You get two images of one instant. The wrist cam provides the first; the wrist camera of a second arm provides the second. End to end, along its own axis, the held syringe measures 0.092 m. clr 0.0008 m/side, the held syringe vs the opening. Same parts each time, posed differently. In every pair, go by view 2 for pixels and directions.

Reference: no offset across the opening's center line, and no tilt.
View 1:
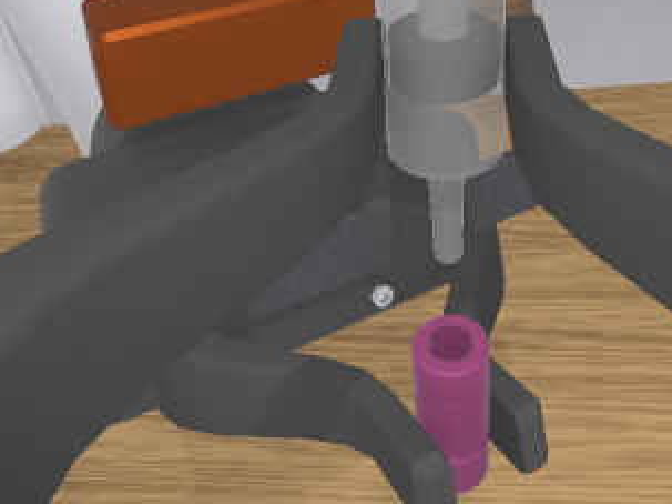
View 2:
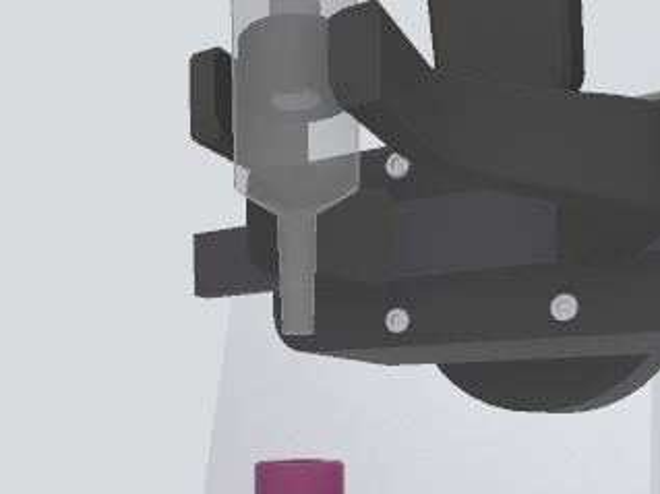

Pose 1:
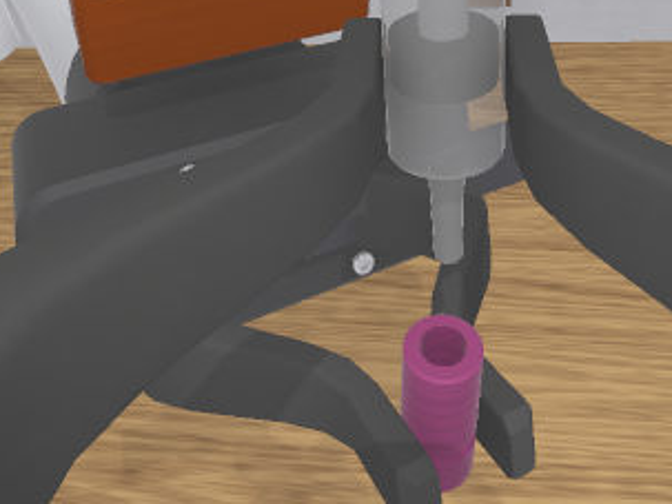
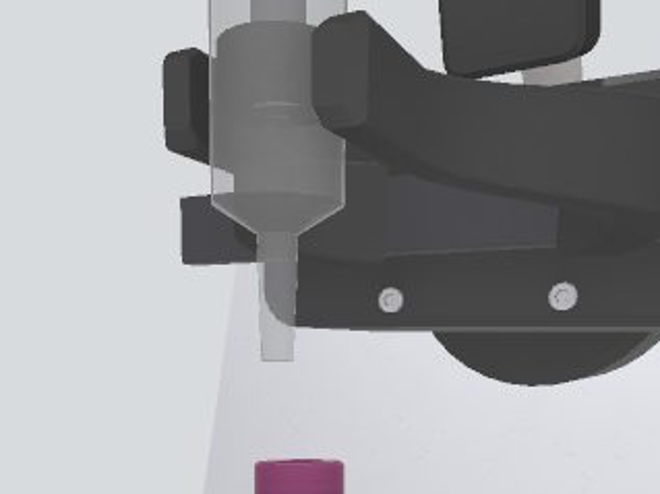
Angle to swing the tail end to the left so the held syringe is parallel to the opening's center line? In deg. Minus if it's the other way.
1
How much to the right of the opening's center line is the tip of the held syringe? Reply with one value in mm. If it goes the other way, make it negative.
-2.4
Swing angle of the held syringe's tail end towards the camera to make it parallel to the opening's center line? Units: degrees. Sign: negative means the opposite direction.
-6
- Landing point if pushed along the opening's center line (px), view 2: [278, 463]

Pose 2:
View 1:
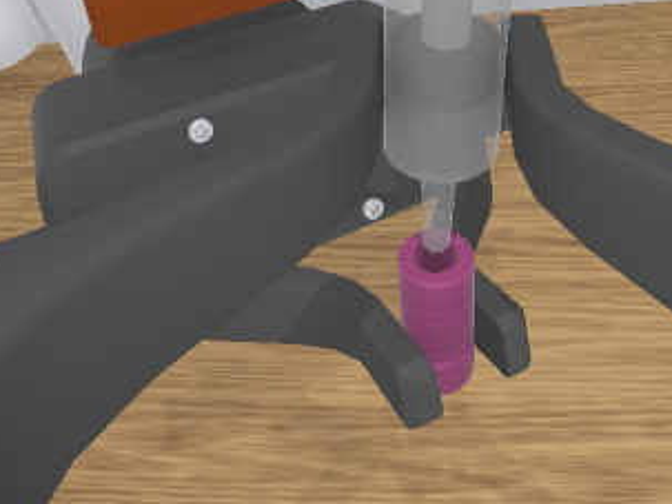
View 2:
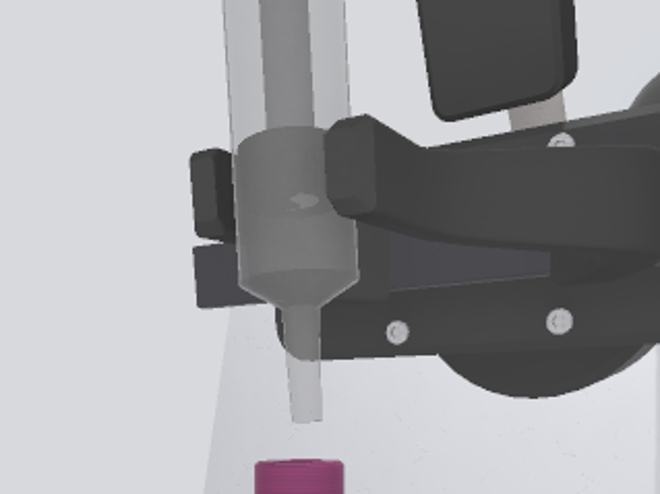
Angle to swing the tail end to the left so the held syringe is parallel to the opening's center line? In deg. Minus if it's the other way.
-3
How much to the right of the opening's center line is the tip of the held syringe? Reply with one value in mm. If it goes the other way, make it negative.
1.0
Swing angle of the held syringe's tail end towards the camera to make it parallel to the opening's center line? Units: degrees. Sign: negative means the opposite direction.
2
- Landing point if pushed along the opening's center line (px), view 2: [307, 460]
